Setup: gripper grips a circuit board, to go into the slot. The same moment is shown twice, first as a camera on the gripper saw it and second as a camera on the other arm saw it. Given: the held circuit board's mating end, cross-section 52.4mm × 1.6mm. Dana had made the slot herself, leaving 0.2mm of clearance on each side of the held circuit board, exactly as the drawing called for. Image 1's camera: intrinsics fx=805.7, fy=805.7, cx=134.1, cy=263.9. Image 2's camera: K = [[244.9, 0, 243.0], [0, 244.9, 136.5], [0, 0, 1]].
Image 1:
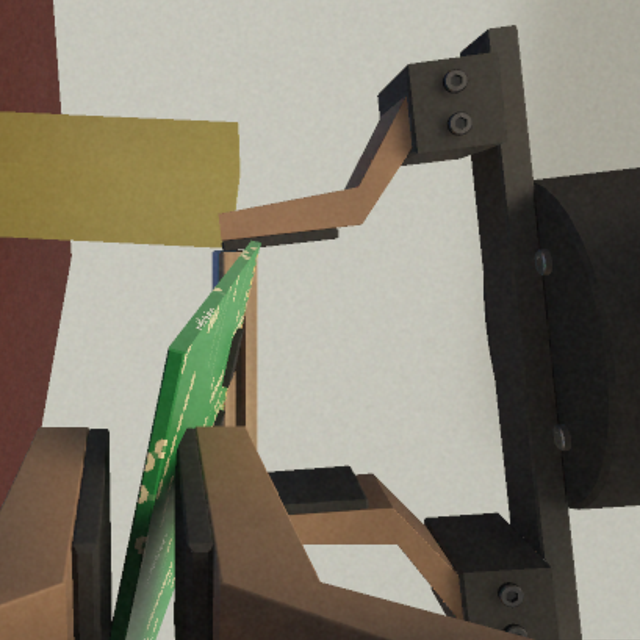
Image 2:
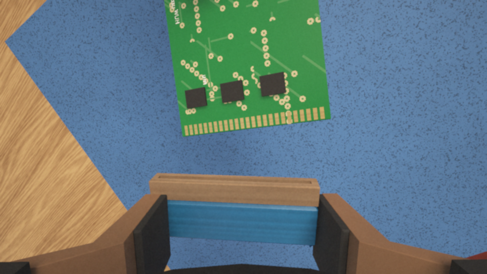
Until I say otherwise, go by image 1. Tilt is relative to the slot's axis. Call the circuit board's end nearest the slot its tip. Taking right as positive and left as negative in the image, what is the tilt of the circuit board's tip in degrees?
14°
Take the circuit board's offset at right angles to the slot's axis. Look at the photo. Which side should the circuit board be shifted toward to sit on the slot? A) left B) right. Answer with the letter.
B
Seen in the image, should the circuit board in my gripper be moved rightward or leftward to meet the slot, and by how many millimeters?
Rightward, 5.0 mm
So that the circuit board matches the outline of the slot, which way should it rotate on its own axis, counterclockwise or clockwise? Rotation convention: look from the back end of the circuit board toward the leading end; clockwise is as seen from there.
counterclockwise
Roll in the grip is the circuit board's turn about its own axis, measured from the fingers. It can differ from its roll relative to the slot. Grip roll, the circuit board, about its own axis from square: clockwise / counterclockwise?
clockwise
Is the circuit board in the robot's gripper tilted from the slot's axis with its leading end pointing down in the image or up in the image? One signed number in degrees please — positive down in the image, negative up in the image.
-8
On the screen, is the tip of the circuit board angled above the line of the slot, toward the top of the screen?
Yes
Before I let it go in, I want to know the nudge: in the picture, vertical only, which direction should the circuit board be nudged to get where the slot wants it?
Down
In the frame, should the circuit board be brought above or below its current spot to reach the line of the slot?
Below
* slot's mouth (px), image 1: x=240, y=400
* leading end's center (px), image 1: x=223, y=387
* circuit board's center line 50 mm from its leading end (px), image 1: x=162, y=524
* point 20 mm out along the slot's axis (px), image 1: x=255, y=423
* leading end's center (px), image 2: x=249, y=128
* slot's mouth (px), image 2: x=232, y=179
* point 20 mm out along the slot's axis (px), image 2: x=231, y=122
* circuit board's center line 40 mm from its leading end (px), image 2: x=235, y=9
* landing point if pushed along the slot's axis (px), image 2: x=249, y=173
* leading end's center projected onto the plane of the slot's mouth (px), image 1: x=214, y=371
